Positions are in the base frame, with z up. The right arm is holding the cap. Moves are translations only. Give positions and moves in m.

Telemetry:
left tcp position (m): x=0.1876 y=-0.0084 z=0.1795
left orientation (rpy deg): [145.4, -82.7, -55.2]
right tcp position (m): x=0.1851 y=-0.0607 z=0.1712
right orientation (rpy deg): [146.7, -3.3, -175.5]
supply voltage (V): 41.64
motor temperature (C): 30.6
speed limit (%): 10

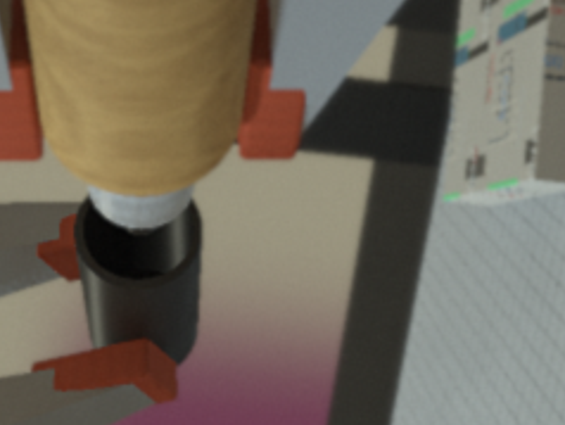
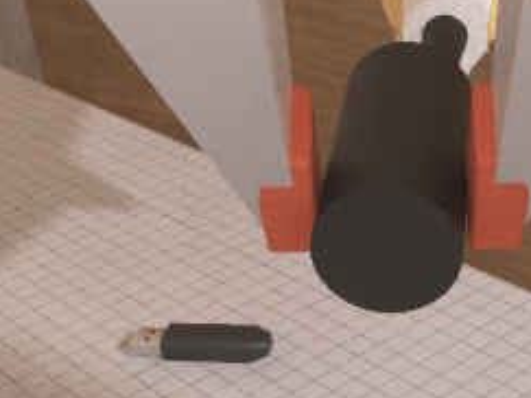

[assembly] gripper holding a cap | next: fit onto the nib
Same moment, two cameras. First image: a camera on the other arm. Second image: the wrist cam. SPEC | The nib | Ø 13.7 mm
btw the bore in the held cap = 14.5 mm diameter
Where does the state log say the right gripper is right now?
x=0.1851 y=-0.0607 z=0.1712
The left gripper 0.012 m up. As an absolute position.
x=0.1876 y=-0.0084 z=0.1915
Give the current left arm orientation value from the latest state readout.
[145.4, -82.7, -55.2]
